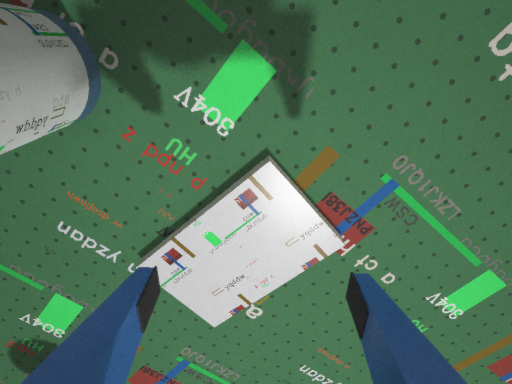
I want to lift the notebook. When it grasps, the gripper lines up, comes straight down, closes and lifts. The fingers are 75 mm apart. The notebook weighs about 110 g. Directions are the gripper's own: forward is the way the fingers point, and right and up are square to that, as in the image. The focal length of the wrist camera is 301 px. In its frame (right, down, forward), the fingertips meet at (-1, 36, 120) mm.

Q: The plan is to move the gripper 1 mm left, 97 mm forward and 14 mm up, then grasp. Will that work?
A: No.

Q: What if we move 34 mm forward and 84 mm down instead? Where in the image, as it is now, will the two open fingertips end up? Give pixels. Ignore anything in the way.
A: (191, 343) and (311, 346)

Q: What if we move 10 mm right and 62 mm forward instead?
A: (207, 204) and (336, 208)

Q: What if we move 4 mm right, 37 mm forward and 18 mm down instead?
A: (192, 255) and (332, 259)

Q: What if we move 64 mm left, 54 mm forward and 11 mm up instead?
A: (68, 188) and (206, 192)
